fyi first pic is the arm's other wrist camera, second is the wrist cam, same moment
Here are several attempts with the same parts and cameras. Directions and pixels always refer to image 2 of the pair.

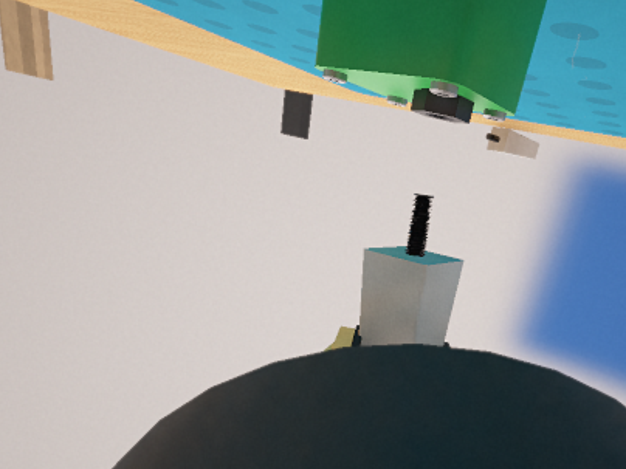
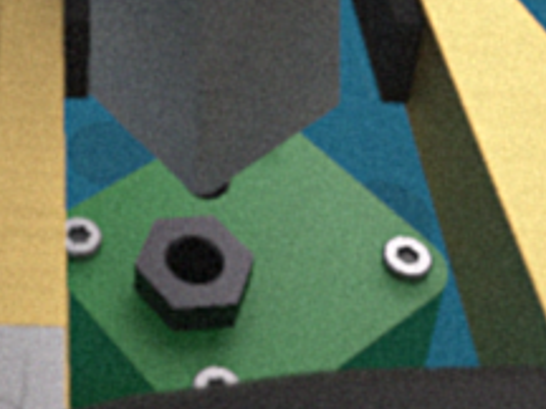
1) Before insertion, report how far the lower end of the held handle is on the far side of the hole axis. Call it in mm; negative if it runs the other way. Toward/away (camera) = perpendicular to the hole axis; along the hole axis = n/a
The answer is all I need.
-4.0
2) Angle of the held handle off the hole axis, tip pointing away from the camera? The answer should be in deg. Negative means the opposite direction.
3.8

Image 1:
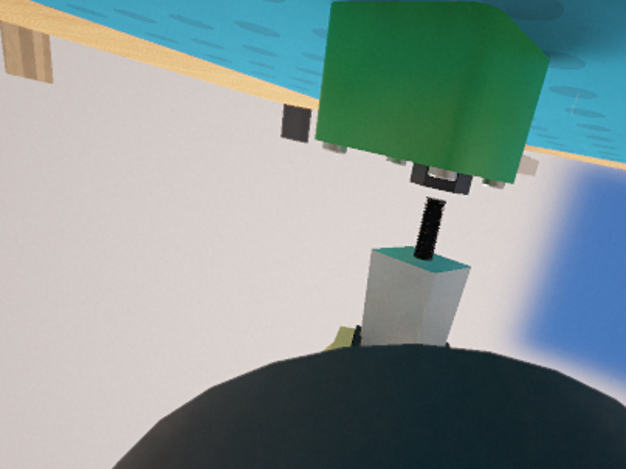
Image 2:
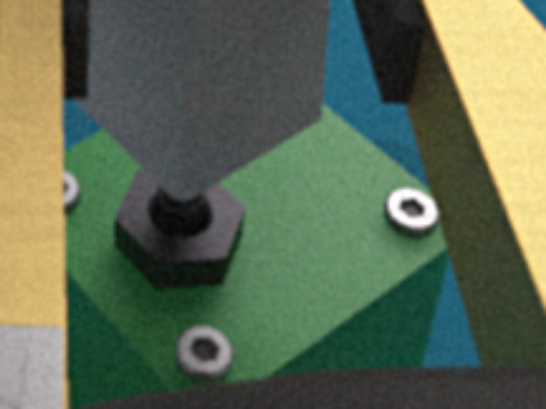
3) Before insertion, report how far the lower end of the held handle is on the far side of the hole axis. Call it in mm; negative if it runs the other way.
0.0
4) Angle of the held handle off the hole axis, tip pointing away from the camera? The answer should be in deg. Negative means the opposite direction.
0.0

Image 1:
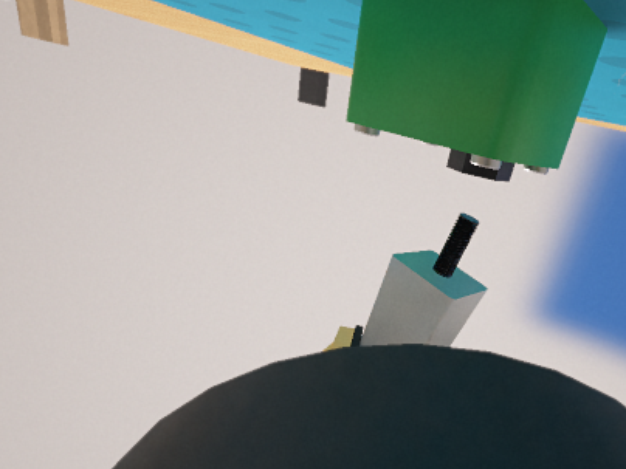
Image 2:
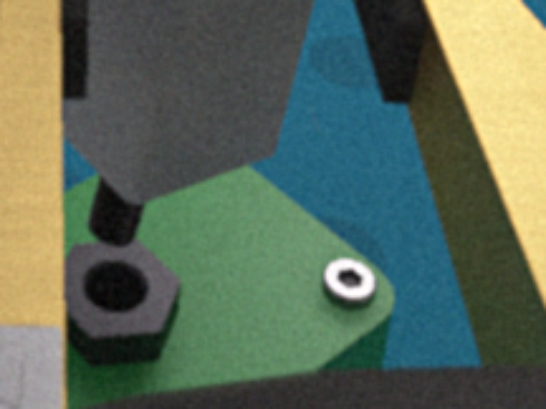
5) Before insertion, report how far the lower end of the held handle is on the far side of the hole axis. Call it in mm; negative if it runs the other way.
-1.4
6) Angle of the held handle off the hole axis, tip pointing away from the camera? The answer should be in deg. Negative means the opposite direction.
-5.2

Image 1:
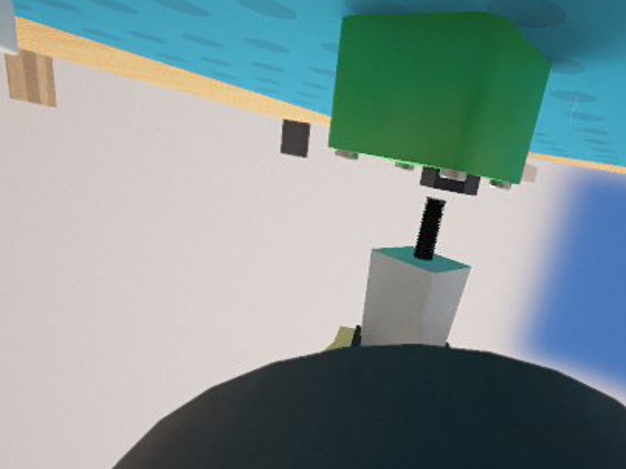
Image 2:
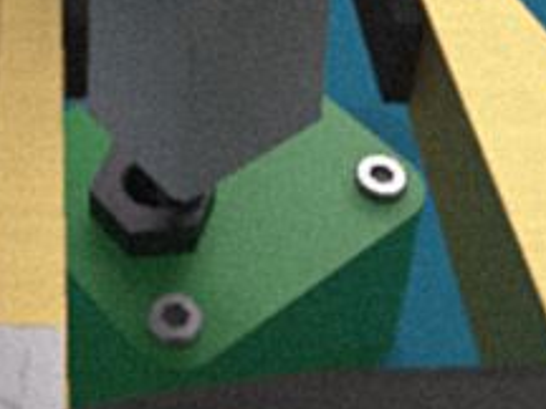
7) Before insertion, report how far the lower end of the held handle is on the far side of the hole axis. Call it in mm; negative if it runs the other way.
-3.9
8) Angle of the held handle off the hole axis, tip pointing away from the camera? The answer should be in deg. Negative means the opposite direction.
-1.6
